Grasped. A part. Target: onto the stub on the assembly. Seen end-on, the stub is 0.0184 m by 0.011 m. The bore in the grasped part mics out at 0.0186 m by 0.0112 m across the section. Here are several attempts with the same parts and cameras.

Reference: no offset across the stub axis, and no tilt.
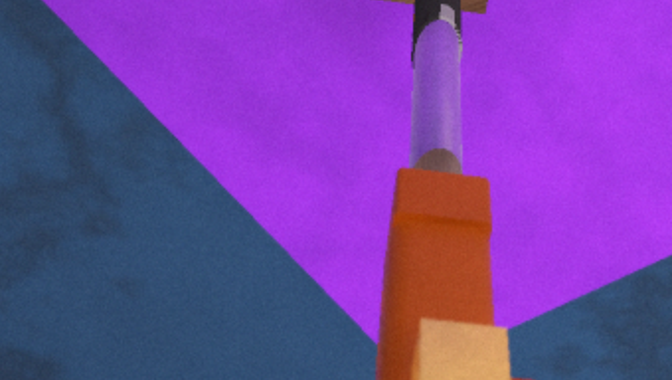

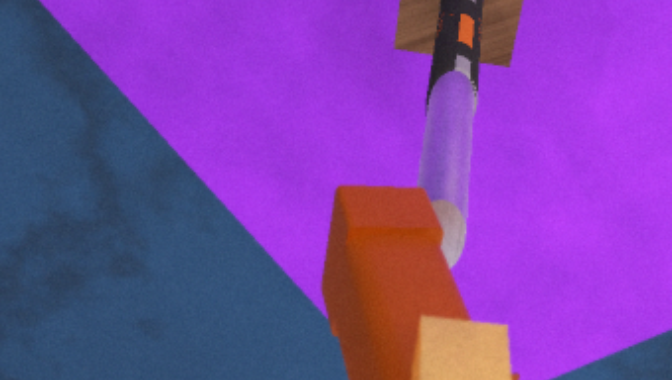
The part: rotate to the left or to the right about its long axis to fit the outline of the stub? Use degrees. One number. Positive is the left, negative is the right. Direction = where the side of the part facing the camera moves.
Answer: 3
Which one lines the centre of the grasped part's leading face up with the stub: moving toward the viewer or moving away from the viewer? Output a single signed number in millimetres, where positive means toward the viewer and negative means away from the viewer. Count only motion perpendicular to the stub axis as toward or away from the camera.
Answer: 0.0
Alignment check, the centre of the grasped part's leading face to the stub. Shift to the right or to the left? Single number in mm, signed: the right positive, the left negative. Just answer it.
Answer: 12.5
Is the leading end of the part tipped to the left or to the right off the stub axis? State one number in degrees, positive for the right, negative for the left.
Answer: -17
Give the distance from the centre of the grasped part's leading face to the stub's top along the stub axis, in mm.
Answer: 3.8 mm

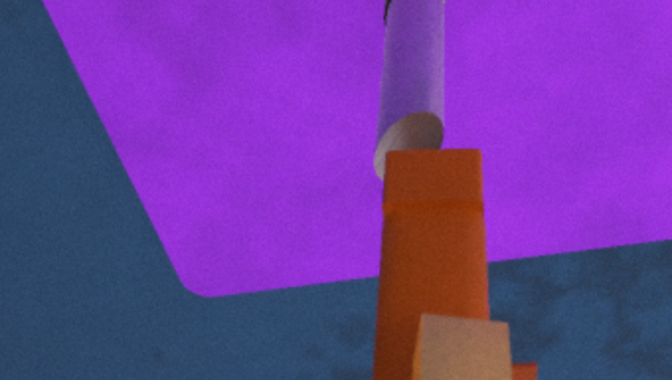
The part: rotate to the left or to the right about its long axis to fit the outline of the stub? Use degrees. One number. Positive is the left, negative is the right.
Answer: -34
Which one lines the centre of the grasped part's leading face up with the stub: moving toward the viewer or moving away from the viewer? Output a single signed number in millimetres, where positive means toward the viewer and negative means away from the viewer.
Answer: 6.5
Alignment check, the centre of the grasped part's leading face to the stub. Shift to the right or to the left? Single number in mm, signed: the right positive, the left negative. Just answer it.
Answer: -5.5
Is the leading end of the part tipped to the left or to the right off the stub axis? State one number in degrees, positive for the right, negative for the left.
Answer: 0
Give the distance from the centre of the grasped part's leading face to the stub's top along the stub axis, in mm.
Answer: 6.9 mm
